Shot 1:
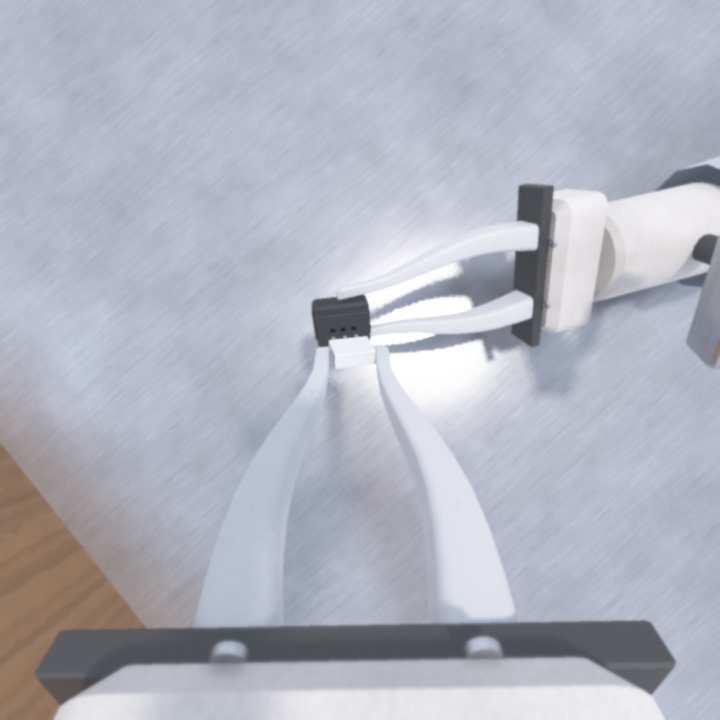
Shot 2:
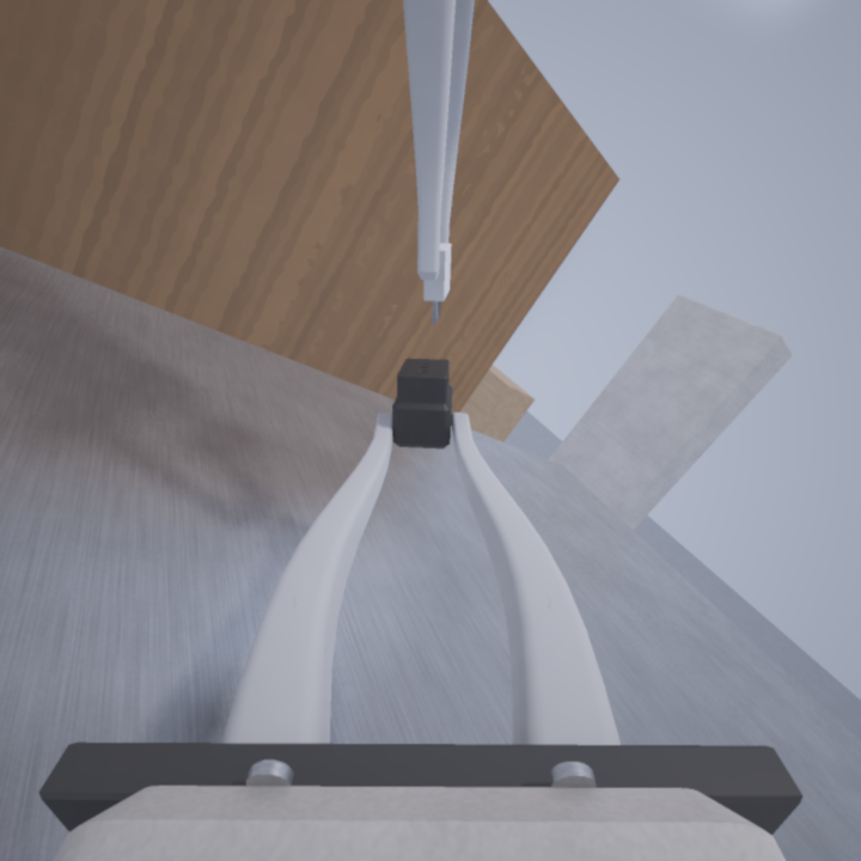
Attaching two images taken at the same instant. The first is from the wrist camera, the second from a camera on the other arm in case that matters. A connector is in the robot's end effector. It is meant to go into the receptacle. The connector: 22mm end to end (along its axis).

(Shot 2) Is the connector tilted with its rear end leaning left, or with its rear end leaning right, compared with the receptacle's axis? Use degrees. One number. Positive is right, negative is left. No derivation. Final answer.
0

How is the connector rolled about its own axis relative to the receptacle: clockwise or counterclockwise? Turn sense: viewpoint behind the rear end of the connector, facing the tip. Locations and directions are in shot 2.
Clockwise

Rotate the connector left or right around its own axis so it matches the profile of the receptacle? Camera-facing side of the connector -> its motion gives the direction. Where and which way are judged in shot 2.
Right

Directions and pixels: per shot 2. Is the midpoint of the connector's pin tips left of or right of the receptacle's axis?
Right

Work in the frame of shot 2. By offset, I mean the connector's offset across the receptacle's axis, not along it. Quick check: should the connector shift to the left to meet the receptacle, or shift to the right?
It should shift to the left.

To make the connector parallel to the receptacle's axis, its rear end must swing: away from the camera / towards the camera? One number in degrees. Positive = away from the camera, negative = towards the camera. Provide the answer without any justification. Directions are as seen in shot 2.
8
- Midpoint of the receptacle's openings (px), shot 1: (343, 330)
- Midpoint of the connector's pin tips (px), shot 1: (344, 337)
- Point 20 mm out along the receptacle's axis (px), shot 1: (346, 348)
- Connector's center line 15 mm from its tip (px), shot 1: (351, 352)
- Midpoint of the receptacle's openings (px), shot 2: (425, 366)
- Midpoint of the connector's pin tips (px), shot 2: (436, 319)
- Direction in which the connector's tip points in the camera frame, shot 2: [-0.01, 0.88, 0.47]
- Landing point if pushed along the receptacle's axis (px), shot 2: (435, 367)
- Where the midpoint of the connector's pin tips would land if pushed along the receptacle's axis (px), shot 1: (342, 323)
